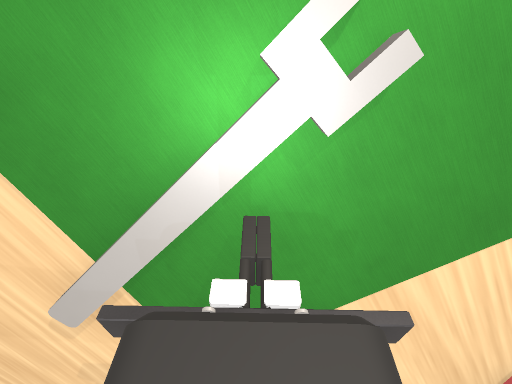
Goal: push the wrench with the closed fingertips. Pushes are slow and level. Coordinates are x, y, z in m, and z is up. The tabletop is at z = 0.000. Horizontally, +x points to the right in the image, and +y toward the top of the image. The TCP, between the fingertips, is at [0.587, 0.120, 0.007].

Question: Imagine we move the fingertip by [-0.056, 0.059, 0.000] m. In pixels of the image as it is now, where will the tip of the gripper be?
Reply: [138, 126]

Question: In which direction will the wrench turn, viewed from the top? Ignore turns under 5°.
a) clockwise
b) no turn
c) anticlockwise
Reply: c
